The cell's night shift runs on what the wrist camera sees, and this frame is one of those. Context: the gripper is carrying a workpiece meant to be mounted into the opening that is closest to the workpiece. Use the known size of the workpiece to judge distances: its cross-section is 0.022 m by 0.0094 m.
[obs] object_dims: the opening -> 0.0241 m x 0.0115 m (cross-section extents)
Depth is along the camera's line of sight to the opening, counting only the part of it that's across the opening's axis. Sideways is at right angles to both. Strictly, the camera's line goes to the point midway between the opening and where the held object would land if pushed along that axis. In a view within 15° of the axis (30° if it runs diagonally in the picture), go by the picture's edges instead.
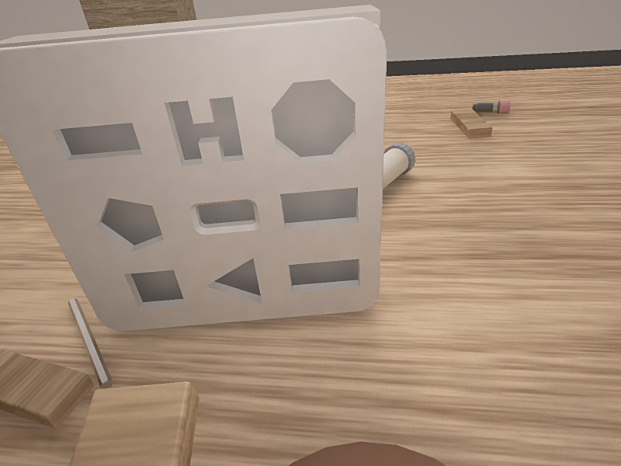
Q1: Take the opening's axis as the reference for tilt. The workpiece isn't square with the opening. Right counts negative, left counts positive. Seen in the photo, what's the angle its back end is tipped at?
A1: -4°
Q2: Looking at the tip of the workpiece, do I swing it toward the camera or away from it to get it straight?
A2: Away
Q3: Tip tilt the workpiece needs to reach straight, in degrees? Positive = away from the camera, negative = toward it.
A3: +8°
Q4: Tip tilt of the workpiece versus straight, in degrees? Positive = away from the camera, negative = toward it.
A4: -8°
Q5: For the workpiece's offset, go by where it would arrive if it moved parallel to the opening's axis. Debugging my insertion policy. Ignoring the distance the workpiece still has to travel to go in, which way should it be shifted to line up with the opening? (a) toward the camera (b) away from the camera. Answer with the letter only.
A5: b
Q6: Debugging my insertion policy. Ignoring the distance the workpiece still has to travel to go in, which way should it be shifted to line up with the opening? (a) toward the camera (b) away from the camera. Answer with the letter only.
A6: b
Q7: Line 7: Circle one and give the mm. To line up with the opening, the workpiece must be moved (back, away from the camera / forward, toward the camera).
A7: Back, away from the camera, 4 mm
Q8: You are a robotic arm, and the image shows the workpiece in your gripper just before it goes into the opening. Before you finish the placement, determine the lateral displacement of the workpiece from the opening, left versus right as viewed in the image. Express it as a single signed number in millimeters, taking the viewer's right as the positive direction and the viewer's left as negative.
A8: -8 mm
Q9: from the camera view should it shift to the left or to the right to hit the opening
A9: to the right
